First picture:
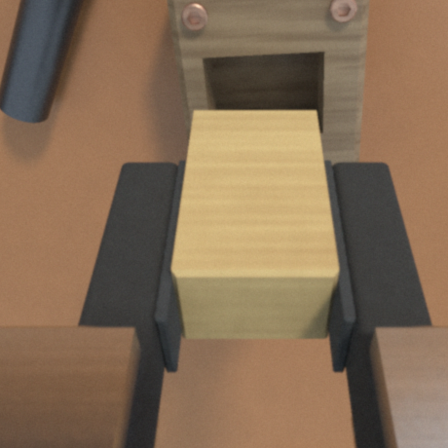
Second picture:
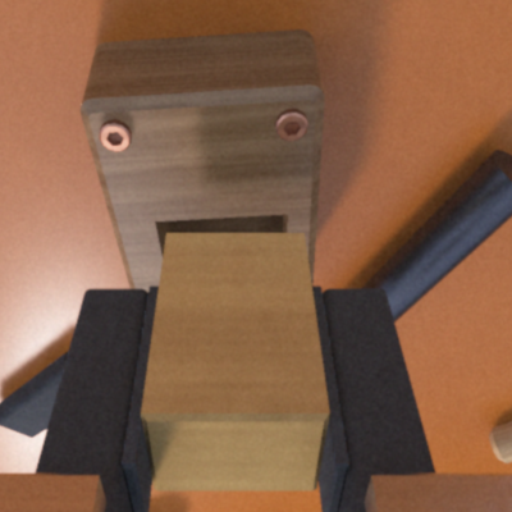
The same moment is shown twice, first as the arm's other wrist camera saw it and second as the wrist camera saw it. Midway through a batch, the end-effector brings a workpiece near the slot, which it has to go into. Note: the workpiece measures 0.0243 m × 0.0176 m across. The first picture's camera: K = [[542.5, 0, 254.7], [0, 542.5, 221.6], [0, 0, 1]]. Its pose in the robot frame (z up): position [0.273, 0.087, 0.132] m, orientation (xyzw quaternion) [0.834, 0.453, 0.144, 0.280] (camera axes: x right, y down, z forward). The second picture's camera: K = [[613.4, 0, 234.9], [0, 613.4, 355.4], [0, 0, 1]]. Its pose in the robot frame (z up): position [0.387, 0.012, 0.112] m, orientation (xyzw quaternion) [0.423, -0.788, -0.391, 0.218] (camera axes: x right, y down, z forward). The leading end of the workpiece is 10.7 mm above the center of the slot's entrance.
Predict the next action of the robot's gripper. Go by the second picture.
Swing the workpiece's tail end 8° away from the camera, pivoting on its tip. Roll it 3° counterclockwise, as seen from its tail end. Shift the workpiece 2 mm left and 6 mm away from the camera. Then guide it straight in.
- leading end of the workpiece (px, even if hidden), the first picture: (255, 144)
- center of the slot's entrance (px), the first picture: (265, 97)
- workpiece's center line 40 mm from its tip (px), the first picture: (255, 297)
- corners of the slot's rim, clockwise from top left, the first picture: (202, 57), (324, 51), (323, 133), (211, 138)
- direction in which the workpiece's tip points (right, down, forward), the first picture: [0.00, -0.71, 0.71]
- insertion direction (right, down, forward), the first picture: [0.01, -0.60, 0.80]
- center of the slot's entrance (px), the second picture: (224, 254)
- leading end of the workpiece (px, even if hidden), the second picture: (235, 271)
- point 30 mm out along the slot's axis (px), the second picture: (225, 373)
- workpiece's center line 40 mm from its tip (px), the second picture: (235, 444)
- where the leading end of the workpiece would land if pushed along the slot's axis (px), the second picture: (234, 232)
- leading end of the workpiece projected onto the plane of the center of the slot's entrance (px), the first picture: (255, 121)

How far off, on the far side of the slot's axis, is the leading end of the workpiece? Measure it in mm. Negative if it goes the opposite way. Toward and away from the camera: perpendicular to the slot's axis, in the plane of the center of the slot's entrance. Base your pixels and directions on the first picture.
6

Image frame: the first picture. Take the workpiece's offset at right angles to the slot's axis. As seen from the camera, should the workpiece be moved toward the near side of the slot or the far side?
near
